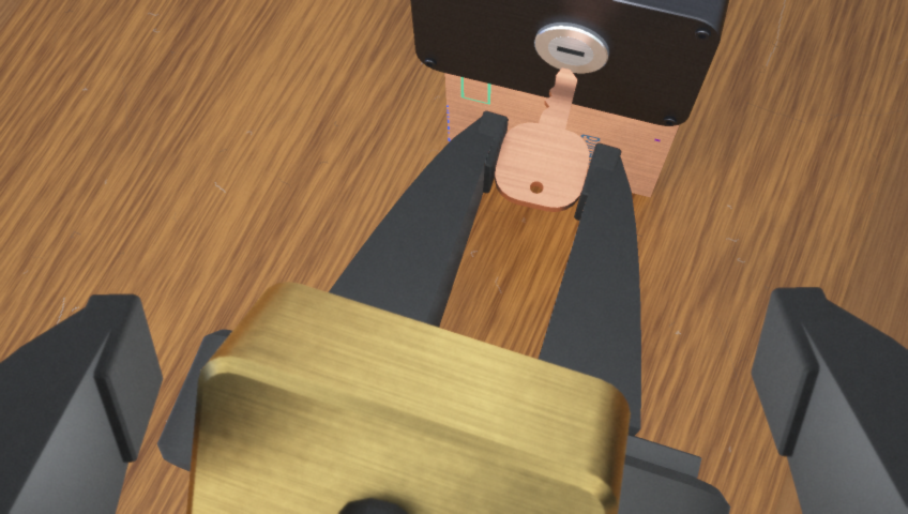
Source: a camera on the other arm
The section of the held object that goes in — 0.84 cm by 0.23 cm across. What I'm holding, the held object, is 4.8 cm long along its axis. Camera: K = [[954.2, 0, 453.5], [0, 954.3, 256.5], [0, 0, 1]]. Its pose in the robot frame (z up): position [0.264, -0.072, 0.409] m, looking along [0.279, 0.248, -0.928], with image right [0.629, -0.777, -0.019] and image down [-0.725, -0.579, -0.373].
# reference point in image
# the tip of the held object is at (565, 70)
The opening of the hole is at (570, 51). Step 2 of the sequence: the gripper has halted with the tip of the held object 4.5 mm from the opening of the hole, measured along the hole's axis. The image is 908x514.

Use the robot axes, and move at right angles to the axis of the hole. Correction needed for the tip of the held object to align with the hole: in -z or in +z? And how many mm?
+z, 4 mm

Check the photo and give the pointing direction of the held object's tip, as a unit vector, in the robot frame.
[0.91, 0.42, 0.00]

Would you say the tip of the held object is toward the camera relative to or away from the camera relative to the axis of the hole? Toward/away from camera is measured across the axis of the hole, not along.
away

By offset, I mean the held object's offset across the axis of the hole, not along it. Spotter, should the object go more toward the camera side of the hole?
Yes

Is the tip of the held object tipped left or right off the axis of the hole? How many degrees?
left, 2 deg

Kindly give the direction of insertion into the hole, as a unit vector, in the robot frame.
[0.92, 0.38, 0.00]
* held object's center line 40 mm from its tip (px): (537, 183)
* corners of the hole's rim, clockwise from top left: (557, 45), (584, 52), (583, 57), (556, 50)
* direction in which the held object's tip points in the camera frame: [0.25, -0.90, 0.36]
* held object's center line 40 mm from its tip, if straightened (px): (532, 181)
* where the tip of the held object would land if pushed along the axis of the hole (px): (569, 59)
